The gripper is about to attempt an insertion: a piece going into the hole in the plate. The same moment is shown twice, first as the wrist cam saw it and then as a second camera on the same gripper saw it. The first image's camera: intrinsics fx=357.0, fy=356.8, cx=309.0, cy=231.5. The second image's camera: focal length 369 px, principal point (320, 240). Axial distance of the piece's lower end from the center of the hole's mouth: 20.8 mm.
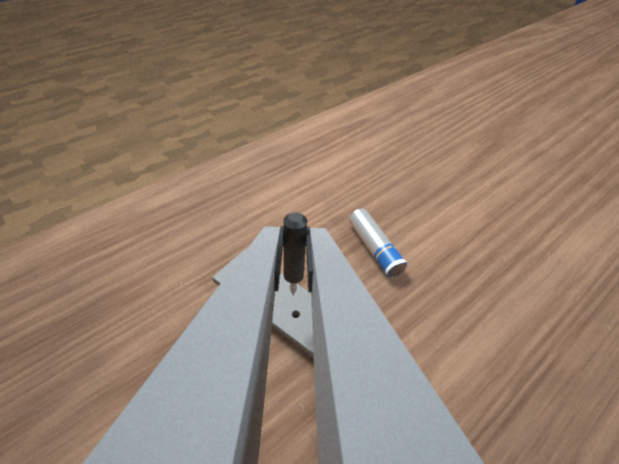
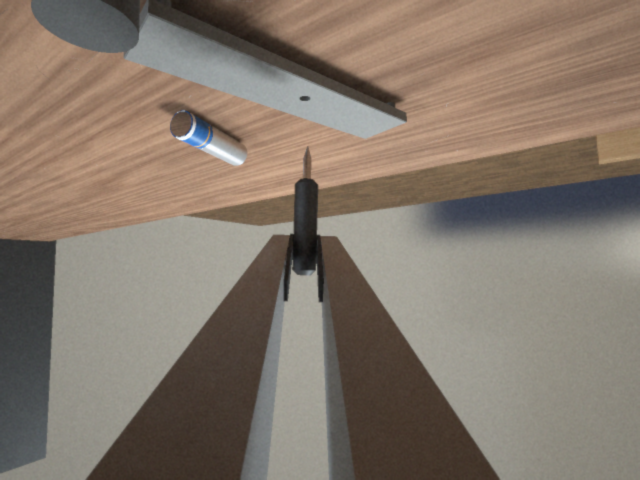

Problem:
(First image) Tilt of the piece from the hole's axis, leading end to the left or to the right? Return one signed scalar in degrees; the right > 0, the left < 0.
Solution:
-3
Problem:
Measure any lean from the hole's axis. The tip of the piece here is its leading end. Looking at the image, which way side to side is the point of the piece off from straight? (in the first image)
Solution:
Left
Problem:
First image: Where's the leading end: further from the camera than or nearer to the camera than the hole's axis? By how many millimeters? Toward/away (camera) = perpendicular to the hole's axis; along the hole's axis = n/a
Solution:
1 mm nearer
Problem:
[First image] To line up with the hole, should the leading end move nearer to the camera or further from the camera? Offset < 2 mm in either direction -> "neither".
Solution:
neither
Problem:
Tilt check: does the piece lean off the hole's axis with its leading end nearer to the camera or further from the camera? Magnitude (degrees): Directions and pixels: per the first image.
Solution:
4° nearer
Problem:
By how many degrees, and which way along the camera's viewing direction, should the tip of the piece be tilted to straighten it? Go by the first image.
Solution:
4° away from the camera
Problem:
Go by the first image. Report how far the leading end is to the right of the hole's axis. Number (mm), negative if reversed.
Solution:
-1
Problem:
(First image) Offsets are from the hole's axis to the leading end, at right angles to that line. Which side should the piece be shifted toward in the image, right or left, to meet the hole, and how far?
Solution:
Right, 1 mm
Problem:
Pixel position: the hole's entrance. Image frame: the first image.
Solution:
(295, 314)
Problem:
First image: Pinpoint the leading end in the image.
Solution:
(293, 295)
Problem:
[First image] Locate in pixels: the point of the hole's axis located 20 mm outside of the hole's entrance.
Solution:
(294, 294)
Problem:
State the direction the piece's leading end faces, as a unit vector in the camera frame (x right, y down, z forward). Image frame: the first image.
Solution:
[-0.05, 0.71, 0.70]
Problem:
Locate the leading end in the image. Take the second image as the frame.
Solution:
(307, 146)
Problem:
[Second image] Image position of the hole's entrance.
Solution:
(304, 98)
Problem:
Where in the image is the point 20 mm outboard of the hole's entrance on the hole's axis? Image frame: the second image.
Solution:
(305, 145)
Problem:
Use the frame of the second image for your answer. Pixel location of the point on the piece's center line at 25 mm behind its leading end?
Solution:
(305, 206)
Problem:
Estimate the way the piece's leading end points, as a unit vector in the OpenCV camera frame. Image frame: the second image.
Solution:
[0.03, -1.00, 0.04]
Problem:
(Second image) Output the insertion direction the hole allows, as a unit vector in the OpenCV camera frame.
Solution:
[-0.02, -0.99, 0.10]
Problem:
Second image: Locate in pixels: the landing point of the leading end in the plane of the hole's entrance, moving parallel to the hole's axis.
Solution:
(306, 97)
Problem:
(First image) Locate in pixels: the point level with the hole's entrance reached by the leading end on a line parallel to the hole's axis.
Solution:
(294, 315)
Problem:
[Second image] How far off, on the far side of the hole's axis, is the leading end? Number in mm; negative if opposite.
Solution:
-1
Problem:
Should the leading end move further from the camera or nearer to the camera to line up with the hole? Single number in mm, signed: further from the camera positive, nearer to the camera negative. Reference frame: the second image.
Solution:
1
